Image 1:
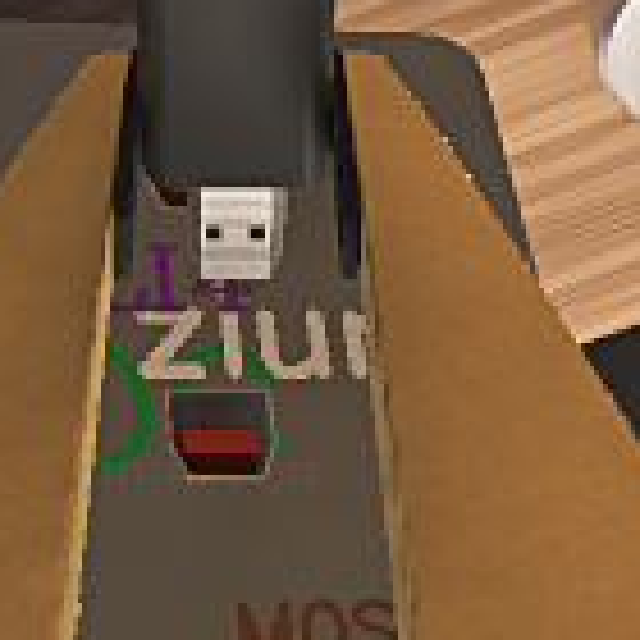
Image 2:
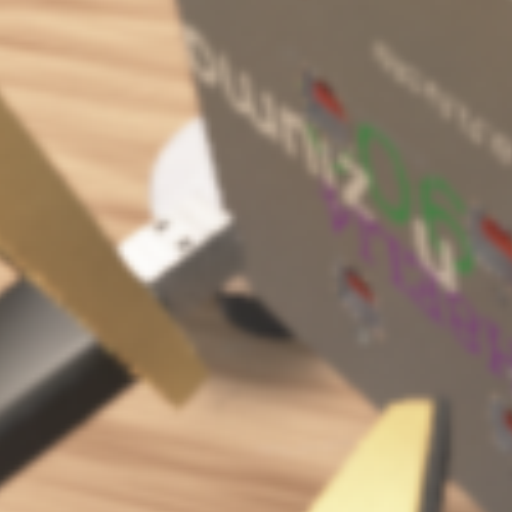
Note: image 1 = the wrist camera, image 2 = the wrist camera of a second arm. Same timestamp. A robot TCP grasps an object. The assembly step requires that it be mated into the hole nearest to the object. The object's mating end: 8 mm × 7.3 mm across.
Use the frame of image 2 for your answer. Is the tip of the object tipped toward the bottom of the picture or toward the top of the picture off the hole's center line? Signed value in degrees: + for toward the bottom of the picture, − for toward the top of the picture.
-6
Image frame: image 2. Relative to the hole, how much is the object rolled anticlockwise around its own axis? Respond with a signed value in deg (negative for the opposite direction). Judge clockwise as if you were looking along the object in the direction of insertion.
-6
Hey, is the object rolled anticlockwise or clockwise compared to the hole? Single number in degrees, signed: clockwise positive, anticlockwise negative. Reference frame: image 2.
6
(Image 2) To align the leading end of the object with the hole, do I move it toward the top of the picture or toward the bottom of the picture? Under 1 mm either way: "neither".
Up
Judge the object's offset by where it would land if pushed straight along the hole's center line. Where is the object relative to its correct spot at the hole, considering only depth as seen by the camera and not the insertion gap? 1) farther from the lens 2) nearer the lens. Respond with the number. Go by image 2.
1
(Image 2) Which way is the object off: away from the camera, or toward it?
away
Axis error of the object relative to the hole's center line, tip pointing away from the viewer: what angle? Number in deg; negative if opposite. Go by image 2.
5
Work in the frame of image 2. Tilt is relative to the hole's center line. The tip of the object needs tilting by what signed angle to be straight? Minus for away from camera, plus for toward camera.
+5°
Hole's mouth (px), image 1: (221, 434)
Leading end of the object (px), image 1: (236, 245)
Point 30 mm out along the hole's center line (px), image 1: (272, 196)
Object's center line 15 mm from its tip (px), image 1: (236, 117)
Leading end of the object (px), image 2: (219, 227)
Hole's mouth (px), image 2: (325, 107)
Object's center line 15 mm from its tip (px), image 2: (108, 308)
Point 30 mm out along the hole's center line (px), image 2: (82, 242)
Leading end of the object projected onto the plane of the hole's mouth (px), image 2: (334, 161)
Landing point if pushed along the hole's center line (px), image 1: (213, 358)
